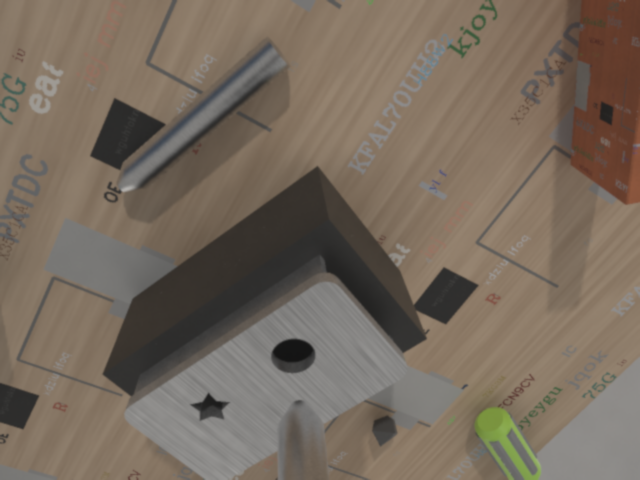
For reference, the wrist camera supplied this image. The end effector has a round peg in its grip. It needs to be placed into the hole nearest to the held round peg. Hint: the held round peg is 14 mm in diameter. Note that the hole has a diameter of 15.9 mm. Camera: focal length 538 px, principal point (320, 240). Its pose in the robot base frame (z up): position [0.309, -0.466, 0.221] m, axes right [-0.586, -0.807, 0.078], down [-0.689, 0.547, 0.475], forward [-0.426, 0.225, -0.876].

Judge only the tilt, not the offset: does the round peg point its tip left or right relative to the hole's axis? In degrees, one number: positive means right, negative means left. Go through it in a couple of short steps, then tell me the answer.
Tip at (299, 407)
20 mm back along its center line: (302, 460)
If it were straight, that would be at (302, 460)
The difference has a component of 0.0 px left
At about 3.57 px/mm, that's 0.0 / 3.57 = 0.0 mm
Its tail end leans asin(0.0 / 20) = 0° that way
Answer: 0
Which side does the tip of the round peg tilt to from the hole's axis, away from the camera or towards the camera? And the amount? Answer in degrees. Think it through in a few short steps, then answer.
If it were straight, the round peg would be seen about 46° from end-on
It's seen about 46° from end-on
Its tail end leans 46 - 46 = 0°
Answer: 0 deg
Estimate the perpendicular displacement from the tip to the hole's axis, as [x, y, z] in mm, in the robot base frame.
[0.1, 1.2, 0.0]
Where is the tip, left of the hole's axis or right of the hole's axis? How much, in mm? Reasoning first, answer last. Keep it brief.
Tip at (299, 407), hole at (293, 356)
Gap along the axis ≈ 24.9 mm
Pushed straight in, it lands at (296, 354)
Its miss has a component of 2.9 px right
Scale that way ≈ 2.83 px/mm
Offset = 2.9 / 2.83 = 1.0 mm
Answer: 1.0 mm right
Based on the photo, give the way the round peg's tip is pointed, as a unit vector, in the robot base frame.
[0.00, 0.00, -1.00]
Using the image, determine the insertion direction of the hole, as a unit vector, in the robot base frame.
[0.00, 0.00, -1.00]
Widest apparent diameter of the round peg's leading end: 19 px
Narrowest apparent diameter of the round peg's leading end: 14 px
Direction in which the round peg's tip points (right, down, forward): [-0.08, -0.48, 0.88]
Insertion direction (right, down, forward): [-0.08, -0.48, 0.88]
